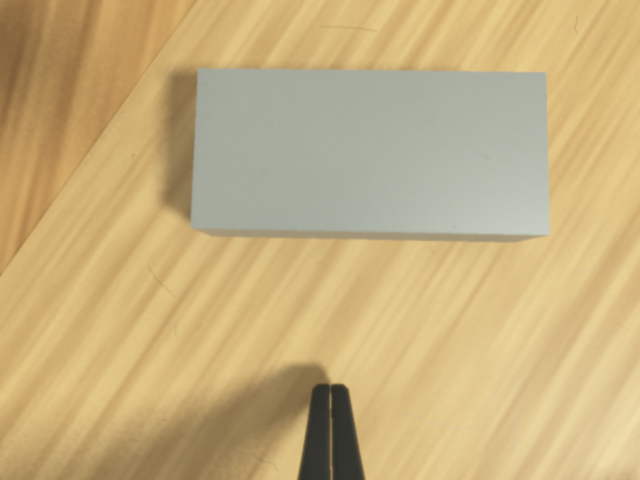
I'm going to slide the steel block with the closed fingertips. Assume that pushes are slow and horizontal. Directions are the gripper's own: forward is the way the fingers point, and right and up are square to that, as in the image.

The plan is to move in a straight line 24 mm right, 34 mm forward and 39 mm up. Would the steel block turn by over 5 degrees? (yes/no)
yes

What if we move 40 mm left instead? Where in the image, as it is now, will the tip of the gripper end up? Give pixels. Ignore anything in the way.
(154, 391)

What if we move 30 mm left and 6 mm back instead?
(190, 416)

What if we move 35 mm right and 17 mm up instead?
(503, 338)
